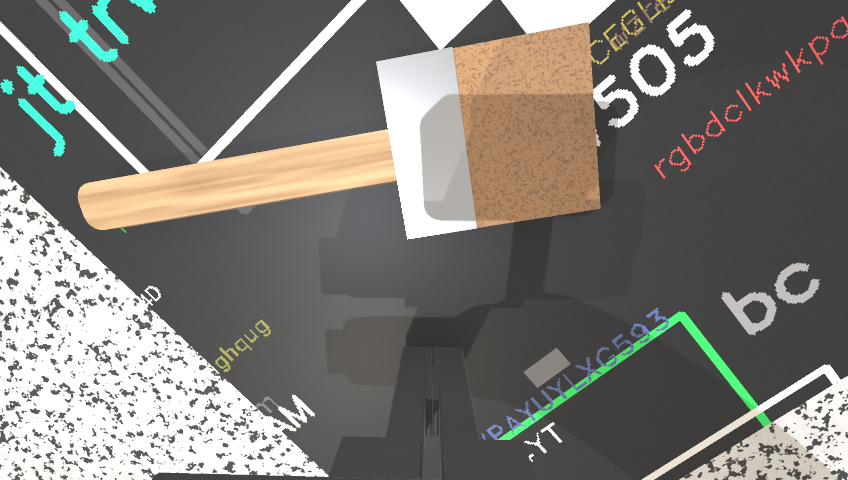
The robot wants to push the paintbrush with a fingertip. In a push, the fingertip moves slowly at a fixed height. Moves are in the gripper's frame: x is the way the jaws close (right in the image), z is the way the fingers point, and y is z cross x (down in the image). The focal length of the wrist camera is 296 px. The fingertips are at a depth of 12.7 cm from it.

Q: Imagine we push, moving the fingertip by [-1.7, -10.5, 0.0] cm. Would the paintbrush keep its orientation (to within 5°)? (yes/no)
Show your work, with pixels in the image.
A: The push goes from [432, 361] to [387, 103].
In the image, it goes mostly up.
The center of mass is at [396, 156].
The push's line passes through the center of mass.
Pushing up, through the center of mass, slides it with almost no turn.
Answer: yes

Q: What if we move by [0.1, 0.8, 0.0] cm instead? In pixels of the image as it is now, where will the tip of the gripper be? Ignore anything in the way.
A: [433, 378]
